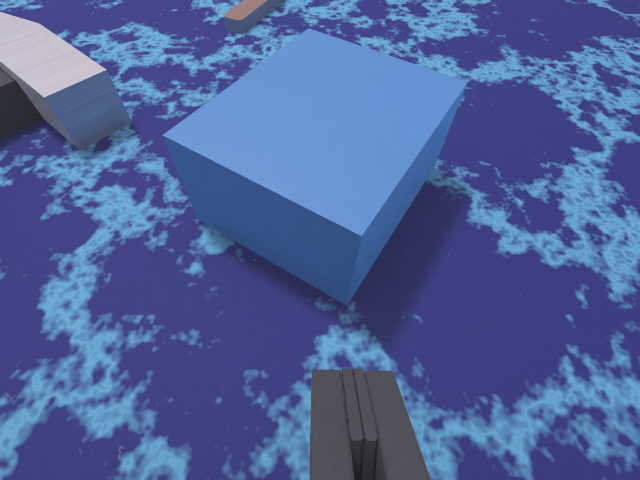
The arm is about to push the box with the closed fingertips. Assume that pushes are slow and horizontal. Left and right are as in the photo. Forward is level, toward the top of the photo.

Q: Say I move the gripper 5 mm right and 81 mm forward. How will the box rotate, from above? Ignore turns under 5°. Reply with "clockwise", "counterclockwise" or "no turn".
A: counterclockwise

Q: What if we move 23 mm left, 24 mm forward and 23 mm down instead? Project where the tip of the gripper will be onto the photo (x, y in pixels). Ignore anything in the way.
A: (272, 343)

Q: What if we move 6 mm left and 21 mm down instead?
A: (323, 420)

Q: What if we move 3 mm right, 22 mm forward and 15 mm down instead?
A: (351, 340)
